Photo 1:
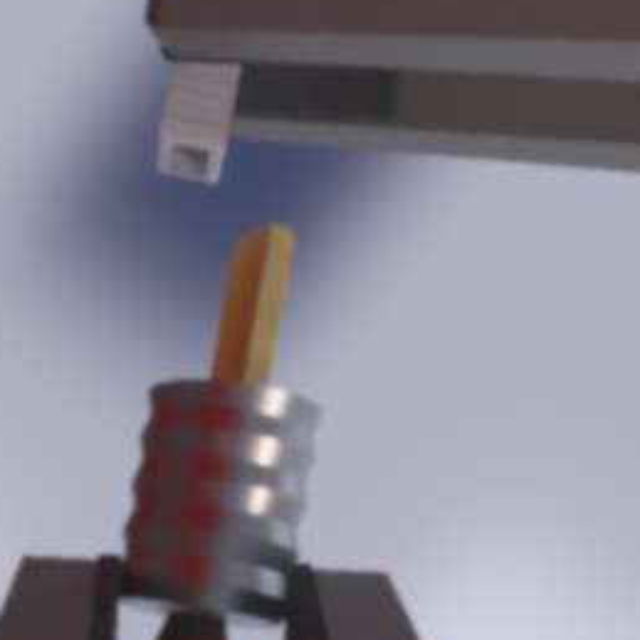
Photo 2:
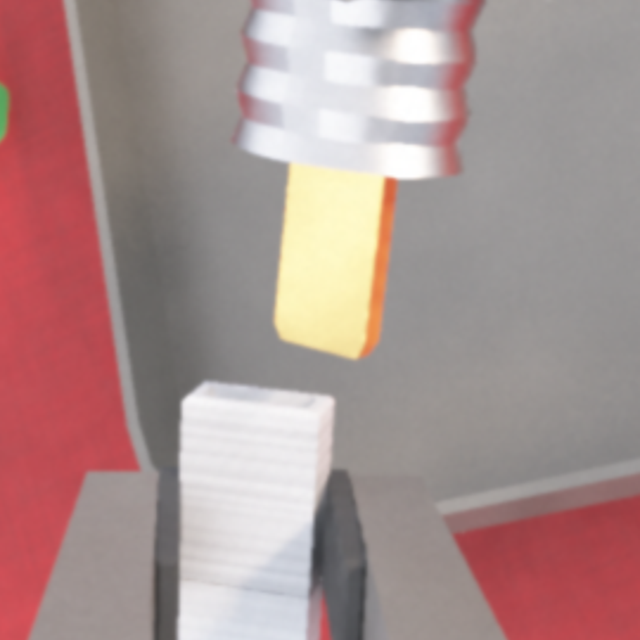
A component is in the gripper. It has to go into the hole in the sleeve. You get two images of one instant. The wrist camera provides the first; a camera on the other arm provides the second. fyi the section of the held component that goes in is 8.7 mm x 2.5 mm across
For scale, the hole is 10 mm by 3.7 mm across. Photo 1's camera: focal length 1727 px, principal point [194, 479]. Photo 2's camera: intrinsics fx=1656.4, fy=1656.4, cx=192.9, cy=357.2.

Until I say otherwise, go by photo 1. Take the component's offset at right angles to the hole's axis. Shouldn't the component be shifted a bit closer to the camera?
No

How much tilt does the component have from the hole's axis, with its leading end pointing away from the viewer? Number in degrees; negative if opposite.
3

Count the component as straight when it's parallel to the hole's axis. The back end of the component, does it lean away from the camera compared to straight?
No

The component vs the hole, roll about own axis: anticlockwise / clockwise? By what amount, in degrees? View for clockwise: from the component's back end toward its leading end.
19° clockwise

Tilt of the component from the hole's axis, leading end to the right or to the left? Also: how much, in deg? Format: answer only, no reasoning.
1° left
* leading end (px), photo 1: [264, 234]
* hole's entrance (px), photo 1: [188, 161]
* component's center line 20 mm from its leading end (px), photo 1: [227, 445]
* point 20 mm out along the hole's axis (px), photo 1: [146, 361]
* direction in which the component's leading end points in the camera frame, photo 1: [0.17, -0.97, 0.15]
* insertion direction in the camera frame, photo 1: [0.20, -0.97, 0.10]
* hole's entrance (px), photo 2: [259, 396]
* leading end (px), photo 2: [324, 346]
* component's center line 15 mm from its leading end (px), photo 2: [344, 167]
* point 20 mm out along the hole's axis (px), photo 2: [269, 175]
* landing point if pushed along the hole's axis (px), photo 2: [319, 431]
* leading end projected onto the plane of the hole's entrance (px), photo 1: [280, 157]

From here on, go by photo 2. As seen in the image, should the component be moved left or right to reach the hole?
Left

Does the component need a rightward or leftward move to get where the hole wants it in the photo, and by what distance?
Leftward, 5.4 mm

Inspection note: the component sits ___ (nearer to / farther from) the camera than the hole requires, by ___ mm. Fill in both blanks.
Nearer to, 9.8 mm

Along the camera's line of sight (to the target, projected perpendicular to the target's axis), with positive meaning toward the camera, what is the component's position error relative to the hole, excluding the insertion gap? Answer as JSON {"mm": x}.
{"mm": 9.8}
